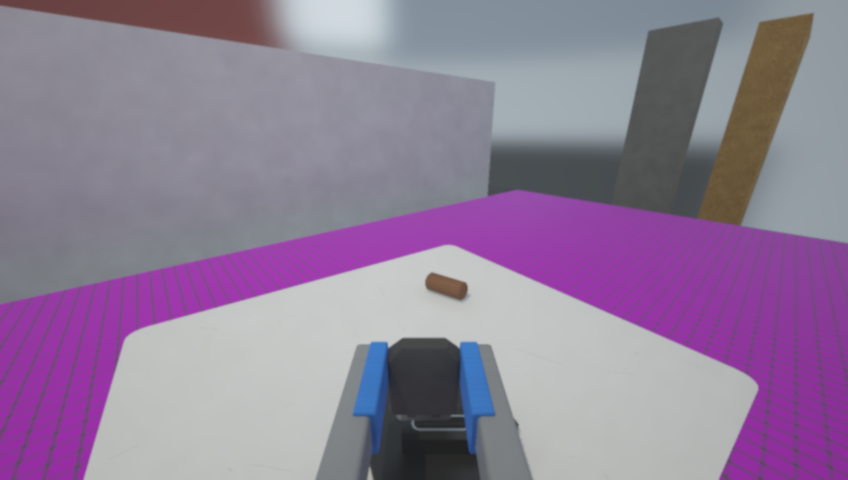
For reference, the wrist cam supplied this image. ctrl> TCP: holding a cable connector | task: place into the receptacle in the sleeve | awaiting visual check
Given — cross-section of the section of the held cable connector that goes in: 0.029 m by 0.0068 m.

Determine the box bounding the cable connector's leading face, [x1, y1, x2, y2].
[396, 409, 452, 420]

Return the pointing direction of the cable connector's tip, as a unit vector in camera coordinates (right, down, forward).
[0.00, 0.94, 0.35]

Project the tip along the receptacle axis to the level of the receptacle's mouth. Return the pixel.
x=424, y=424

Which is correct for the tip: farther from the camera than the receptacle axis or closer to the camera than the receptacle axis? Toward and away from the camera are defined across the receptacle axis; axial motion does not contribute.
closer

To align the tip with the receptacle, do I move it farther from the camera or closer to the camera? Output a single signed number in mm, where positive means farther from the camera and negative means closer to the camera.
+1.7

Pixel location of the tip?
x=424, y=414

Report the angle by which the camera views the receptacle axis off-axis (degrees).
39

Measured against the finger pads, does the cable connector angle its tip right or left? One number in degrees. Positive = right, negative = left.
0

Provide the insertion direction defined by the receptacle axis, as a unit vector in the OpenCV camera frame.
[0.00, 0.94, 0.34]

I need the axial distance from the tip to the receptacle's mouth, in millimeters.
7.2

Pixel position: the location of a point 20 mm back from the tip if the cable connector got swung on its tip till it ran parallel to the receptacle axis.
x=424, y=385

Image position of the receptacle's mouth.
x=441, y=422

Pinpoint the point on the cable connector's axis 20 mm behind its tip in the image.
x=424, y=385

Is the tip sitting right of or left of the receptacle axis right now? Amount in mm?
9.1 mm left

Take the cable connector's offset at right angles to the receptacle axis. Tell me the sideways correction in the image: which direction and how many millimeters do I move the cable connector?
Right, 9.1 mm
